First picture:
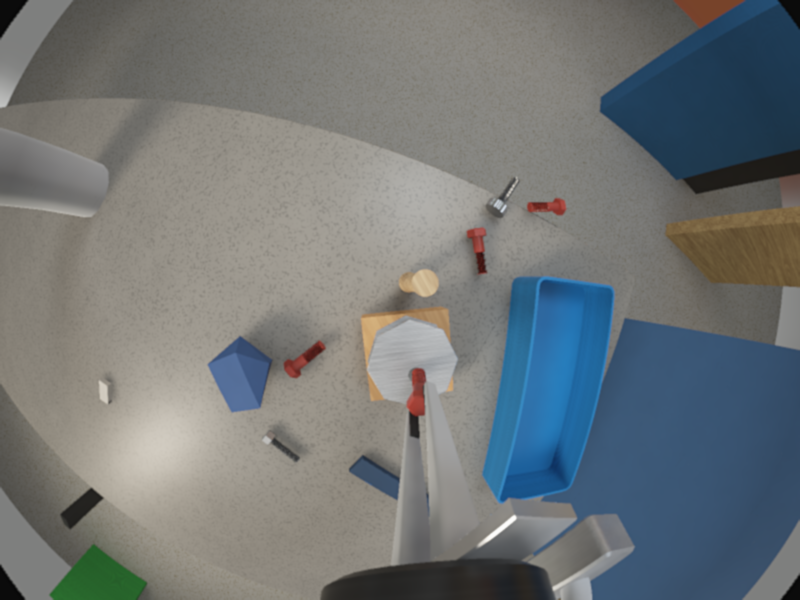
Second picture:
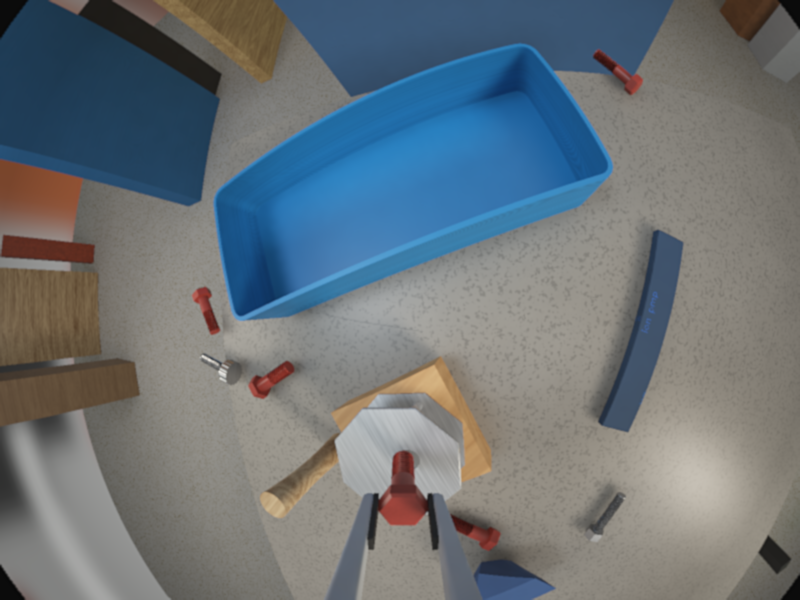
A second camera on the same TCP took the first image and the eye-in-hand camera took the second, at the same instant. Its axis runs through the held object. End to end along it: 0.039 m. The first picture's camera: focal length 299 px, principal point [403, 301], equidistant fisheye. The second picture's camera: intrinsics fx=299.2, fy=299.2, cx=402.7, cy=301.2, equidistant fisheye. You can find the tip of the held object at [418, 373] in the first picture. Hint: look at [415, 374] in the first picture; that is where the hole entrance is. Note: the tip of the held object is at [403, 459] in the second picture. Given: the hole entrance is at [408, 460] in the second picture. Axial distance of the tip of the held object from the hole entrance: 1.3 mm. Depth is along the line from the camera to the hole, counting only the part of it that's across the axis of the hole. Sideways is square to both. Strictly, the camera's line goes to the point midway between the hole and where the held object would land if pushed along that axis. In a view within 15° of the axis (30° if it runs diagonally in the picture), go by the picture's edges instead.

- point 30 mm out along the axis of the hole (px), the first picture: [422, 389]
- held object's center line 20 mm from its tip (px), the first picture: [420, 389]
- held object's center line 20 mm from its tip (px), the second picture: [403, 482]
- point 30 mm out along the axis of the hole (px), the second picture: [388, 496]
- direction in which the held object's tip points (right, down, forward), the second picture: [0.00, 0.00, 1.00]
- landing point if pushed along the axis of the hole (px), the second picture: [403, 457]
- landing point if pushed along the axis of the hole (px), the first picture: [418, 372]
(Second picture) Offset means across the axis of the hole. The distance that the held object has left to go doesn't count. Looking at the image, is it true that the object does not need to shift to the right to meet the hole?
No
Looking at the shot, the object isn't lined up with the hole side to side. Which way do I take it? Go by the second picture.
Right
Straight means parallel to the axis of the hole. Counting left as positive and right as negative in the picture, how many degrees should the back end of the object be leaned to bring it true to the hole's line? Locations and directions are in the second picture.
14°
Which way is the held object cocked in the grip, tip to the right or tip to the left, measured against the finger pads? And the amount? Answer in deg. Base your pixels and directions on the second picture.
0°
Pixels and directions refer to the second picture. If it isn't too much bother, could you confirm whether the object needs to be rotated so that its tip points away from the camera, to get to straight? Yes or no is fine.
No
